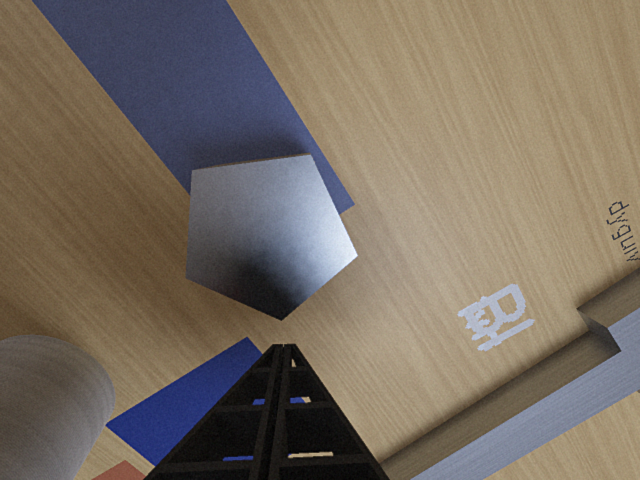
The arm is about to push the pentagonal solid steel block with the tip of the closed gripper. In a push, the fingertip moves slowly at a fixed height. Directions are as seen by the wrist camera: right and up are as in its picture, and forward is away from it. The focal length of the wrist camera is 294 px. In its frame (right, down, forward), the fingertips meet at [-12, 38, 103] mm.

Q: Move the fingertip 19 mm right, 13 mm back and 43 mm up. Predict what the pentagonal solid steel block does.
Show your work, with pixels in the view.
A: The push goes from [284, 349] to [340, 225].
In the view, it goes mostly up.
The center of mass is at [272, 227].
The push's line passes right of the center of mass.
Pushing up, right of the center of mass, turns it counterclockwise.
Answer: It slides, and turns counterclockwise by about 45° (seen from above).
